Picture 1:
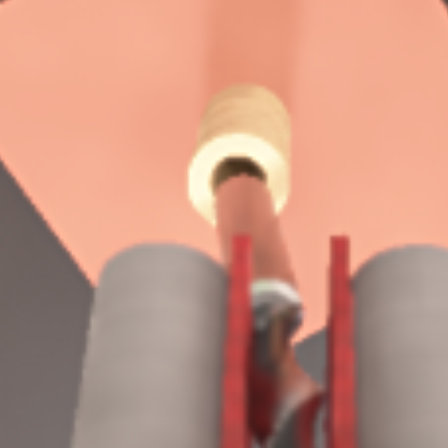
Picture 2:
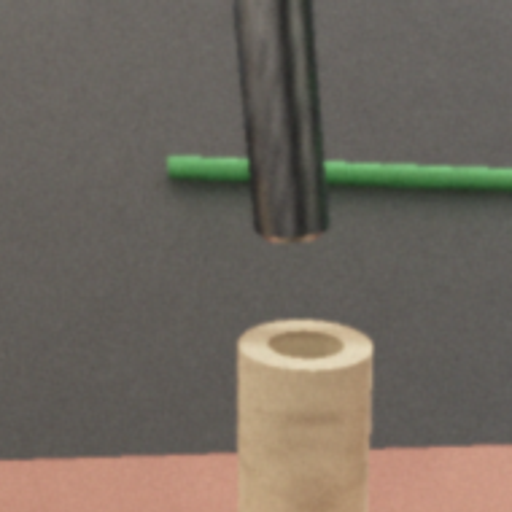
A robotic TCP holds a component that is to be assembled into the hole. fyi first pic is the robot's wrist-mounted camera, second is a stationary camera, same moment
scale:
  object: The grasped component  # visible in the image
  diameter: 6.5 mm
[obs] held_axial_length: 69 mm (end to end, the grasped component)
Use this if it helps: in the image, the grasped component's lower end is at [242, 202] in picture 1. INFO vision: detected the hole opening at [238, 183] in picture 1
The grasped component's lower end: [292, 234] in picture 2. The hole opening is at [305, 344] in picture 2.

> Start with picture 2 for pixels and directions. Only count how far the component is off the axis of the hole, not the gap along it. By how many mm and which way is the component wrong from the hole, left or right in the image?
1.3 mm left

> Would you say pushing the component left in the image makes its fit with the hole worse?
Yes

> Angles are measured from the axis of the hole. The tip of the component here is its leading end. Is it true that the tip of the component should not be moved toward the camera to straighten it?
Yes

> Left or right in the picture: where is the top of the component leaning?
Left
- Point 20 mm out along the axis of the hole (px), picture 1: [230, 243]
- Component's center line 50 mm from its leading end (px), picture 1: [289, 418]
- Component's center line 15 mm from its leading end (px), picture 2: [277, 59]
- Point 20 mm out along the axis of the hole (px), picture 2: [309, 123]
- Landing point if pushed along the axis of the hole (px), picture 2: [291, 347]
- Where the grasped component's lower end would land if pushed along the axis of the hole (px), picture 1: [246, 173]

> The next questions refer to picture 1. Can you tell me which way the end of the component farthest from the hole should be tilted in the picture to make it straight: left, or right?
Left
